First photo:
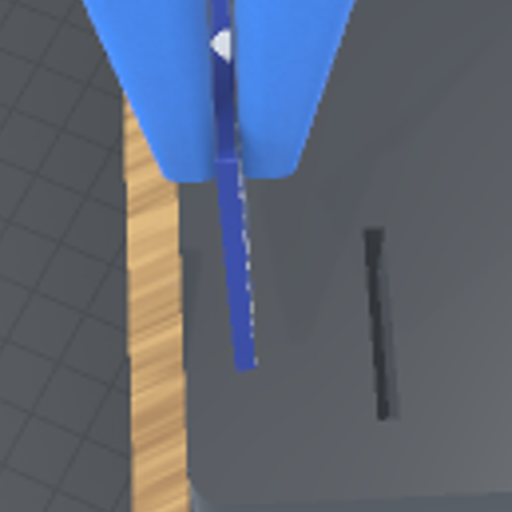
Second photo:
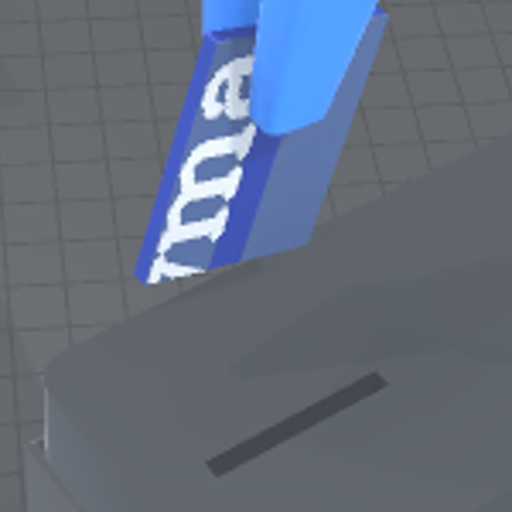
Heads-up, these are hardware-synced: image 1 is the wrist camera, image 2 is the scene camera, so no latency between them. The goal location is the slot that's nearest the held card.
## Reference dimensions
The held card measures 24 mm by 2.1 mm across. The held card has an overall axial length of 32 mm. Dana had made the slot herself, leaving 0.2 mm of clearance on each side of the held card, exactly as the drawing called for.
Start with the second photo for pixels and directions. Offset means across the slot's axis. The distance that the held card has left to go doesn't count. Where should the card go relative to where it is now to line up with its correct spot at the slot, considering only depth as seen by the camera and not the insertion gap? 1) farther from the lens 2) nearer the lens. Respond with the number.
2
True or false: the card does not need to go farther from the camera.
True
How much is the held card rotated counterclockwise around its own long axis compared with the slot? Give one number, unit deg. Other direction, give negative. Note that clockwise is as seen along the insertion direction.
0
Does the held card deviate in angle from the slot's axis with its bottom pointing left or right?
left
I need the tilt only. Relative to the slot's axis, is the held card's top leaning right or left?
right
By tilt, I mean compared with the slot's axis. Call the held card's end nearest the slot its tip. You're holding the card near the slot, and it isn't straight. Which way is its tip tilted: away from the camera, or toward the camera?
toward
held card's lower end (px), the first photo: (241, 285)
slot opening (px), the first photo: (381, 321)
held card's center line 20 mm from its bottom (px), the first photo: (230, 158)
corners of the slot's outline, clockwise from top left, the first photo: (363, 228), (384, 227), (400, 419), (378, 420)
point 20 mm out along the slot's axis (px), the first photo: (393, 249)
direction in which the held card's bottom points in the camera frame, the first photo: [0.06, 0.59, 0.81]
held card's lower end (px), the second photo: (222, 260)
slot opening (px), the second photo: (298, 422)
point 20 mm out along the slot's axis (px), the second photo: (313, 307)
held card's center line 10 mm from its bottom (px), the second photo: (245, 190)
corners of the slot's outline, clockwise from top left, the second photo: (204, 462), (375, 370), (389, 384), (217, 478)
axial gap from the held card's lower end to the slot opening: 0.012 m
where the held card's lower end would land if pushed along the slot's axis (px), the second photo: (217, 331)
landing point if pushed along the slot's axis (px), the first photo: (243, 327)
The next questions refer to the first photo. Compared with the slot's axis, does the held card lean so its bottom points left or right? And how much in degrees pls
4° right
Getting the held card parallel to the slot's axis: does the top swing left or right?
right
